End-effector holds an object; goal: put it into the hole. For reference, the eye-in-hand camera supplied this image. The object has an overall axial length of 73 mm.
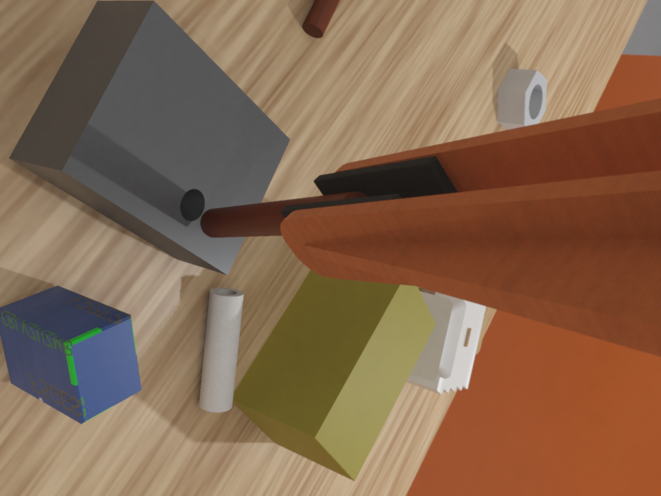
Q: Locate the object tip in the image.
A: (214, 223)

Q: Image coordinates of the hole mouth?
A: (192, 205)

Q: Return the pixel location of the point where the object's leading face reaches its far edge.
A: (227, 225)

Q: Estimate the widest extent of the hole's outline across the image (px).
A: 33 px

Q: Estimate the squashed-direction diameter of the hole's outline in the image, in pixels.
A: 24 px

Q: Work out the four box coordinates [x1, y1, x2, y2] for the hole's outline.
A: [180, 188, 204, 221]

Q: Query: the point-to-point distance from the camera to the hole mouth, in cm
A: 20.3 cm

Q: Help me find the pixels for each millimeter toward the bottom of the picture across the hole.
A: 3.5

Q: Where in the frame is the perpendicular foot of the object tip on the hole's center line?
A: (202, 207)

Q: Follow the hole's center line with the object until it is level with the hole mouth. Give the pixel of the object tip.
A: (204, 220)

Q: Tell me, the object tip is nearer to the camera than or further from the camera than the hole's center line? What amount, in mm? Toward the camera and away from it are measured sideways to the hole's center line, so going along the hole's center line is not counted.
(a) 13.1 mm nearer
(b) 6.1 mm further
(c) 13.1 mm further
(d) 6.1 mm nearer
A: b

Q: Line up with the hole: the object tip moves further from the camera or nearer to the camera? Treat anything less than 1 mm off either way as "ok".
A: Nearer

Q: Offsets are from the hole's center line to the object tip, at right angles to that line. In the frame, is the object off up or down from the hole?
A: down

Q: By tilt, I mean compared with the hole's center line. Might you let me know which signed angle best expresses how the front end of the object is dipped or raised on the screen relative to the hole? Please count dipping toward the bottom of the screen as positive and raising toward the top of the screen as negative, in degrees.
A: +8°

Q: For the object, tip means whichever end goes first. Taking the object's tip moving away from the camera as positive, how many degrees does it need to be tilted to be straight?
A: -23°

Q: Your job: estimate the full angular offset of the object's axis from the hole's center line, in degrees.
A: 25 degrees
